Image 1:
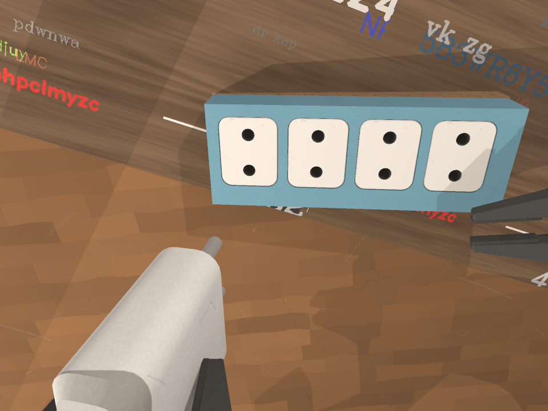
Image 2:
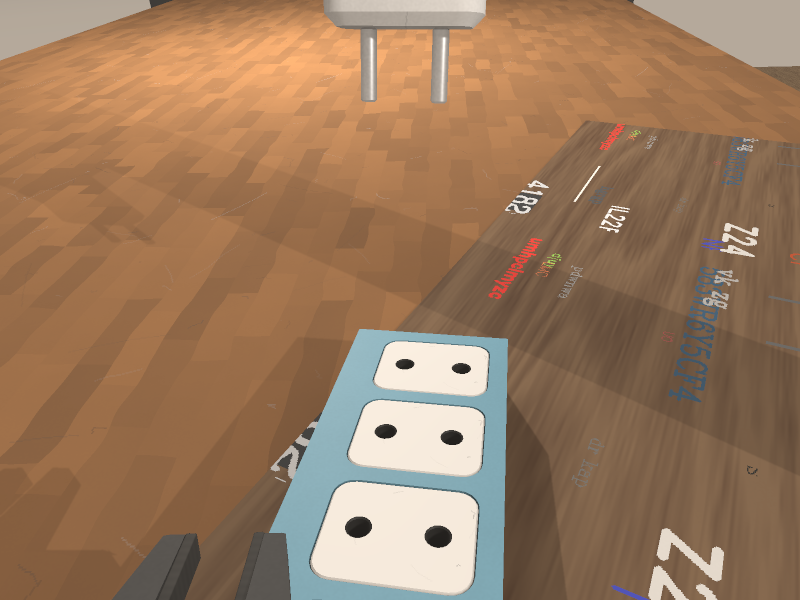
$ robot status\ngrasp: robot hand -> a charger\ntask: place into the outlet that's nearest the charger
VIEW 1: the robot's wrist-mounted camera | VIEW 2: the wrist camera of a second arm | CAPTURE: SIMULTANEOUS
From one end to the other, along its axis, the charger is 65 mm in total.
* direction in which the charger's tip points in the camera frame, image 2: [-0.01, 0.94, 0.35]
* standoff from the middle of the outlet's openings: 85.1 mm
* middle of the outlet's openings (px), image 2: (432, 366)

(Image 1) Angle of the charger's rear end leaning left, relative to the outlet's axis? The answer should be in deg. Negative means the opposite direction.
8

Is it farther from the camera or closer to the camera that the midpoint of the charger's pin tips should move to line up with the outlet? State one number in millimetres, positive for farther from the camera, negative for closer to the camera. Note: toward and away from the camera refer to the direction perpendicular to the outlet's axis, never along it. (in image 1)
-7.6

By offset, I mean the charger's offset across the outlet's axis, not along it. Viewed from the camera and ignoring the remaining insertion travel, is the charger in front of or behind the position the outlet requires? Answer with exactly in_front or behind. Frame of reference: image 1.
behind
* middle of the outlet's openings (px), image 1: (248, 153)
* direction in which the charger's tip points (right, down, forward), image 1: [0.21, -0.44, 0.87]
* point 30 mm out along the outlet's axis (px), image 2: (433, 286)
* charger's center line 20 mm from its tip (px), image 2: (404, 20)
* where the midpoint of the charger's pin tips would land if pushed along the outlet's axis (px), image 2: (408, 365)
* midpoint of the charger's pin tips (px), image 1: (217, 265)
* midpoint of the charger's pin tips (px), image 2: (403, 102)
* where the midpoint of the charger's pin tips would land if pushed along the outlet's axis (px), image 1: (250, 168)
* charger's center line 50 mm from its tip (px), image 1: (143, 395)

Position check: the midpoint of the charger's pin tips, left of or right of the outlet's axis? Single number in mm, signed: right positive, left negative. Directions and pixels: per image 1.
3.4

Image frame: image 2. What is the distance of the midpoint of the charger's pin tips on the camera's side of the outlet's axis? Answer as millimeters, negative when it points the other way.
-0.6

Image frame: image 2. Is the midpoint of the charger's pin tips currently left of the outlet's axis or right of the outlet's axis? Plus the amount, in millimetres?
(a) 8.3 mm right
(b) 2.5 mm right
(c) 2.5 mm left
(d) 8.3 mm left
d

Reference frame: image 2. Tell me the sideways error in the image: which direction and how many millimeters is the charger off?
Left, 8.3 mm
